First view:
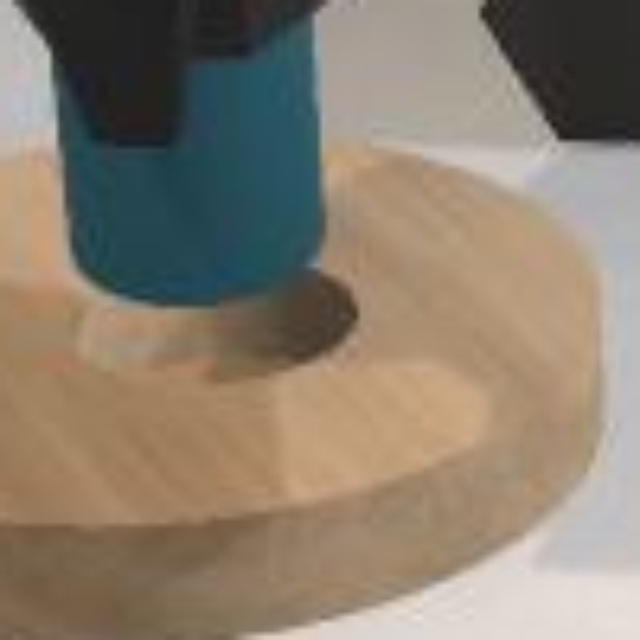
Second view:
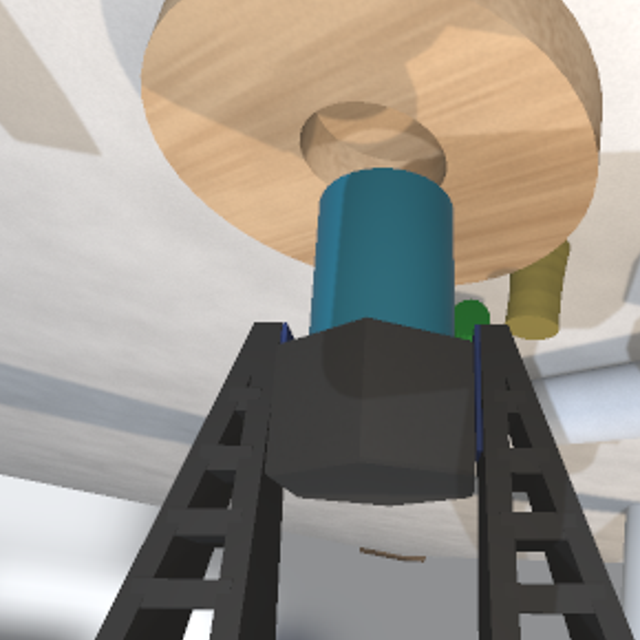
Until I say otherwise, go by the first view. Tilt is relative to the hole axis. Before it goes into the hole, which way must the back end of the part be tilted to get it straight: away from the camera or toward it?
The back end must be tilted 8° away from the camera.
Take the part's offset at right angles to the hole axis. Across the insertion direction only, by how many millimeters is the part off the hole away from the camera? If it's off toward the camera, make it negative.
-4.1 mm
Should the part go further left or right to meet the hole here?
right
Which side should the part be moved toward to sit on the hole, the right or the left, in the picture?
right
